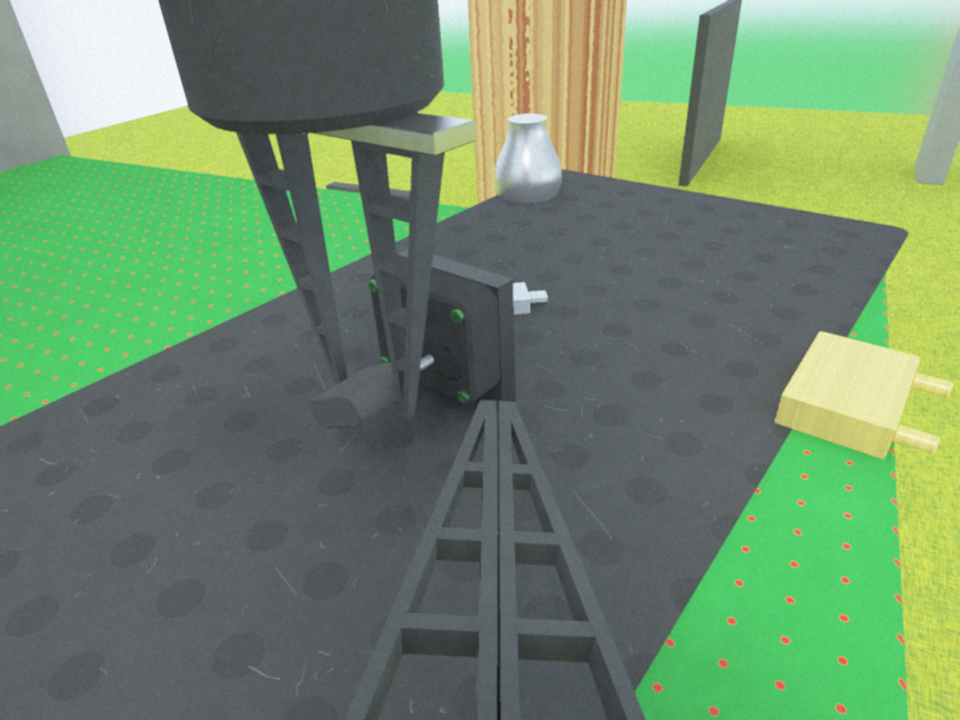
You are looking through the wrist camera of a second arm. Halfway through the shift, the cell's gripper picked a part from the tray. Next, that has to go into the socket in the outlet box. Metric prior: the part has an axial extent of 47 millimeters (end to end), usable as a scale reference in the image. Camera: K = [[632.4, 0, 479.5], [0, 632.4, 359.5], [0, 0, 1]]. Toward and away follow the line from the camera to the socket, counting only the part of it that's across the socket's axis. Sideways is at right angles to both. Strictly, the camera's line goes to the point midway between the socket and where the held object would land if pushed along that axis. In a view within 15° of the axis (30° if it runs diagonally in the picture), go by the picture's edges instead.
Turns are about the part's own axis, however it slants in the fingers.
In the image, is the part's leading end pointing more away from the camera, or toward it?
Away

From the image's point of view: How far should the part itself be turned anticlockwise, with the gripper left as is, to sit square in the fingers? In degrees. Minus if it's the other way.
-28

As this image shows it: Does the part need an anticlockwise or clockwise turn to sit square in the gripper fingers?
Clockwise

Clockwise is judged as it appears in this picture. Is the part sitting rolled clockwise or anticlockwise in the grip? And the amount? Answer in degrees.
28 deg anticlockwise

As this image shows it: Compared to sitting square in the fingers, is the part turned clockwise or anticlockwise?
Anticlockwise
